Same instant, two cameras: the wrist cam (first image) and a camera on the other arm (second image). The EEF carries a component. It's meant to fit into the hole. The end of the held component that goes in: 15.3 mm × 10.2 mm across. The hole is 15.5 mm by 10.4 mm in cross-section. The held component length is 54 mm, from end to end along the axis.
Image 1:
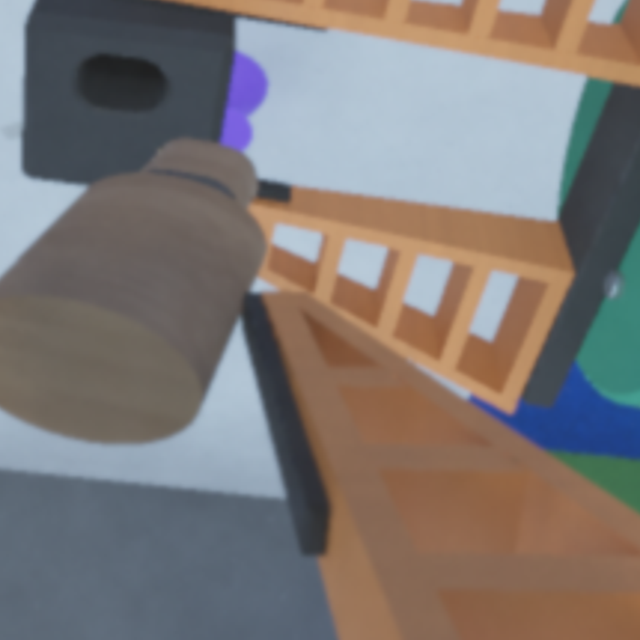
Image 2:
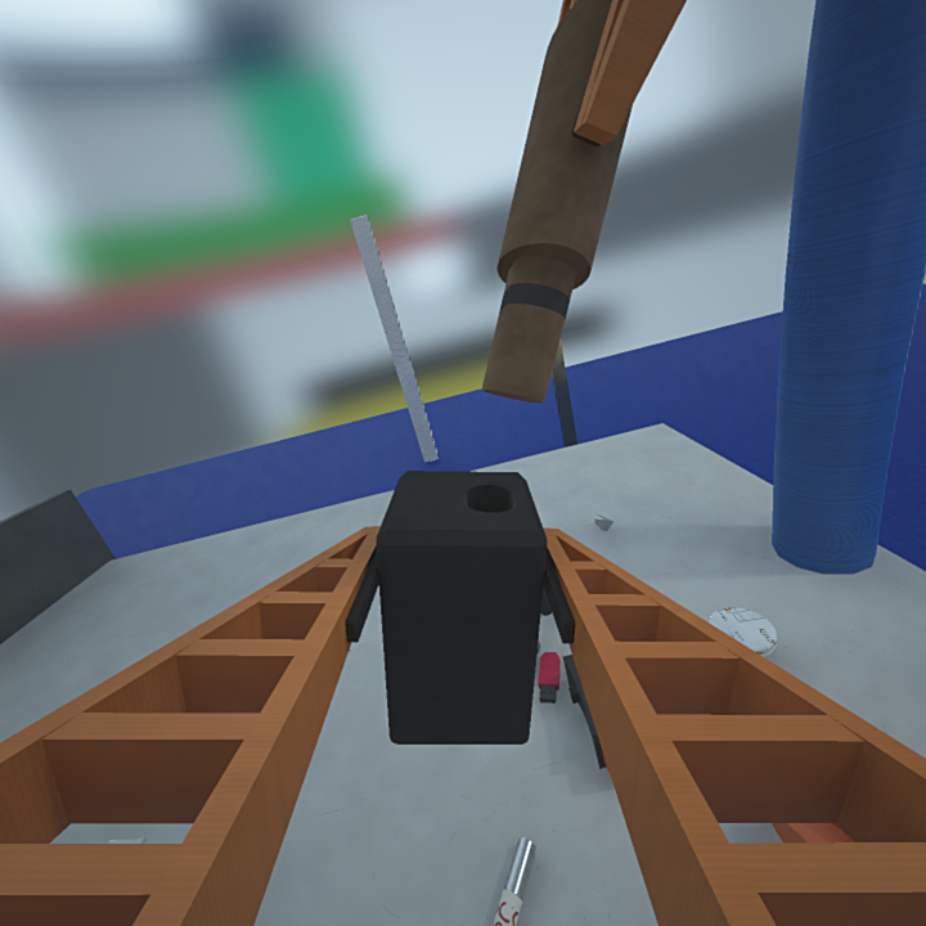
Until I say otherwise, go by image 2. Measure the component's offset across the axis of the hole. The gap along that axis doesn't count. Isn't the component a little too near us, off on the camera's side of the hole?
Yes
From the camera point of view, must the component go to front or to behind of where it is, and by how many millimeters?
To behind, 14.4 mm
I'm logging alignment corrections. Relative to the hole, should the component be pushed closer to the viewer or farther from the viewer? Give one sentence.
It should be pushed farther from the viewer.
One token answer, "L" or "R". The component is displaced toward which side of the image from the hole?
R
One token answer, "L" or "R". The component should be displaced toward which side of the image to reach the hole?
L
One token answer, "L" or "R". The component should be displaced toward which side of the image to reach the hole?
L
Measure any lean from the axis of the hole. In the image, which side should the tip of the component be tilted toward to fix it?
Right
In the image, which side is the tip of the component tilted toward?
Left
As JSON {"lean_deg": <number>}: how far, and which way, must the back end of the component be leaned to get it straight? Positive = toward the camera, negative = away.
{"lean_deg": 15}
